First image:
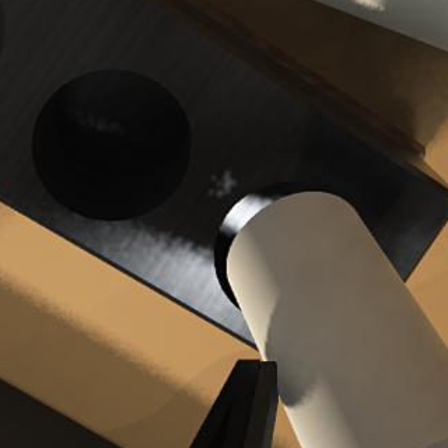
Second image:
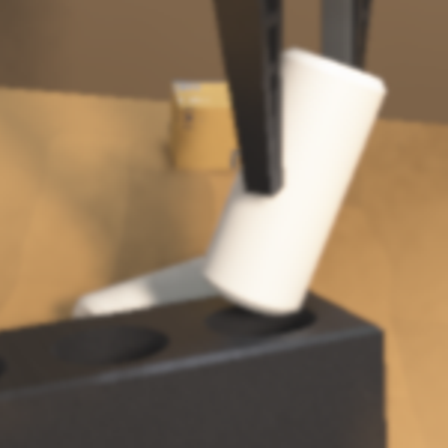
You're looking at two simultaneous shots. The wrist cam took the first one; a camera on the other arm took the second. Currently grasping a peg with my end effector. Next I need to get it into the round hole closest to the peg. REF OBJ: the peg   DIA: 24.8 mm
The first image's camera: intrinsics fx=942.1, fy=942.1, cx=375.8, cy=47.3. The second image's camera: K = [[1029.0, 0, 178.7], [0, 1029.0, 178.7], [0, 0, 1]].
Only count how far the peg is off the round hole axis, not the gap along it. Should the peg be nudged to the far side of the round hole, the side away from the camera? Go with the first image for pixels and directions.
Yes
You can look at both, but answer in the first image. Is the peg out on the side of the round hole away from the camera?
No
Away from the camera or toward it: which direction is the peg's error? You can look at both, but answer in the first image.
Toward the camera.
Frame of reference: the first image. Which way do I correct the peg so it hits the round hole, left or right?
left
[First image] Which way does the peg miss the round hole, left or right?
right
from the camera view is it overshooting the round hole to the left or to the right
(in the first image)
to the right
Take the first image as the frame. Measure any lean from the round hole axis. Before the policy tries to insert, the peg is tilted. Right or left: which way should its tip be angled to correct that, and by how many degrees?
Right, 7 degrees
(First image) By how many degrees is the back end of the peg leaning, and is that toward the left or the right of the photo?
7°, toward the right.
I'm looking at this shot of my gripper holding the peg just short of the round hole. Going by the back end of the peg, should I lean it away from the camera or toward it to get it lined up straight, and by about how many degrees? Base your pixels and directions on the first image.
Toward the camera, 22°
